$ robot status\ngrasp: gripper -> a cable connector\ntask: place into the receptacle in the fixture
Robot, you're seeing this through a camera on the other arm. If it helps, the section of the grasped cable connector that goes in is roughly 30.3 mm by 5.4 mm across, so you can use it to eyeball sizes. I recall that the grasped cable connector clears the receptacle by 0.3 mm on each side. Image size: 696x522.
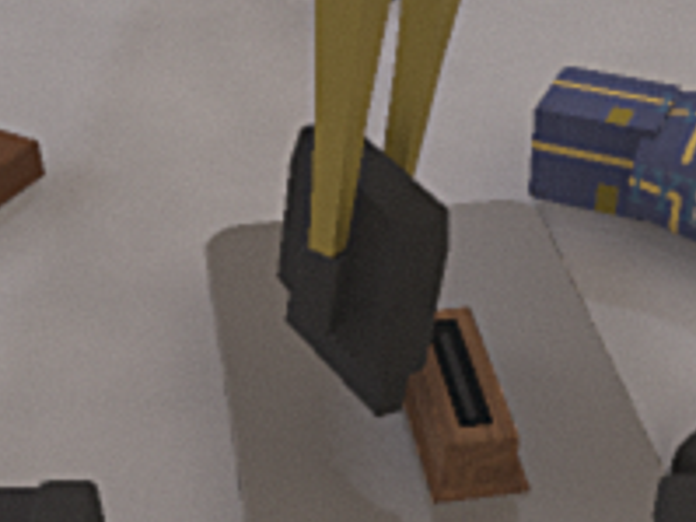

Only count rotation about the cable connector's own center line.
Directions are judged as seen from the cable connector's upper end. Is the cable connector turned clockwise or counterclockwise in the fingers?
Clockwise
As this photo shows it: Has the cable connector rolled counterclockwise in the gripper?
No
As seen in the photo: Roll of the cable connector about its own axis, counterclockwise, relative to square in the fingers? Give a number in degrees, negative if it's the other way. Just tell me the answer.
-27
